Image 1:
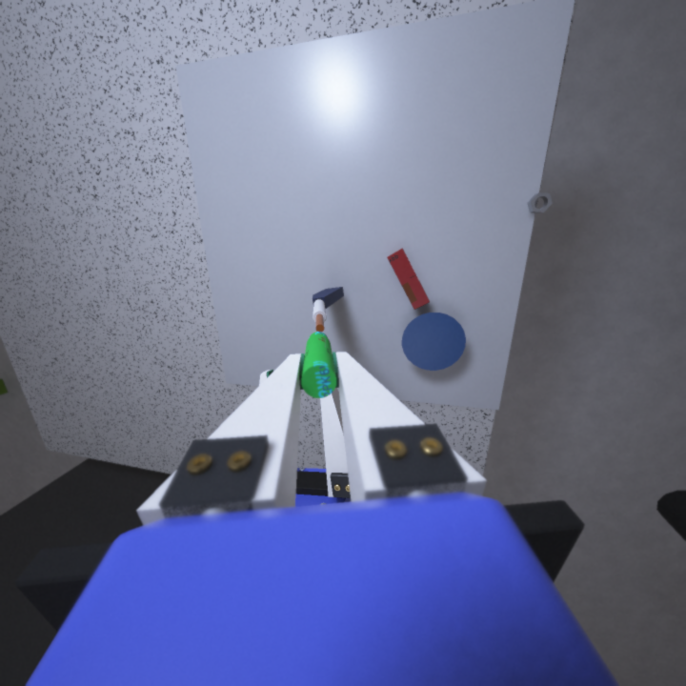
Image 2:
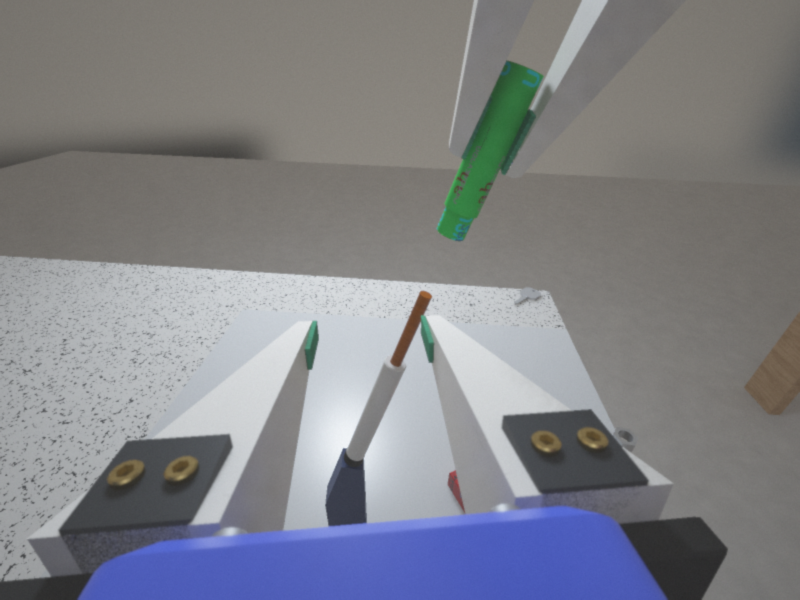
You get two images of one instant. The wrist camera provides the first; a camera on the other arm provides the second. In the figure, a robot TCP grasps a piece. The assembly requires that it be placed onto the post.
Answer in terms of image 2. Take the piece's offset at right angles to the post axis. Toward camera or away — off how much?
1 mm toward the camera.
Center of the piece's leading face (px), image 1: (318, 341)
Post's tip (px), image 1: (320, 328)
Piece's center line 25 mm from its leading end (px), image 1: (318, 354)
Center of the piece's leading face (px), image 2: (450, 234)
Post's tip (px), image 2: (426, 294)
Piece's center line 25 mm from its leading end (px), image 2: (477, 173)
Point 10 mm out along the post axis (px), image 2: (434, 275)
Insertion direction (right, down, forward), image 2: [-0.33, 0.80, 0.50]
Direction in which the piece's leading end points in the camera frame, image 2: [-0.33, 0.80, 0.50]
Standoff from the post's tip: 30 mm
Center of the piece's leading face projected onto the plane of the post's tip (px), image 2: (423, 294)
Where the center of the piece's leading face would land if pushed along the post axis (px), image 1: (318, 329)
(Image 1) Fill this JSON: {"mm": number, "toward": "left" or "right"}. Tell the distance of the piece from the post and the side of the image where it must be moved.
{"mm": 1, "toward": "right"}
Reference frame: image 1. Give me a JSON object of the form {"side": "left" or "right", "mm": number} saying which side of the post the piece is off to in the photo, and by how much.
{"side": "left", "mm": 1}
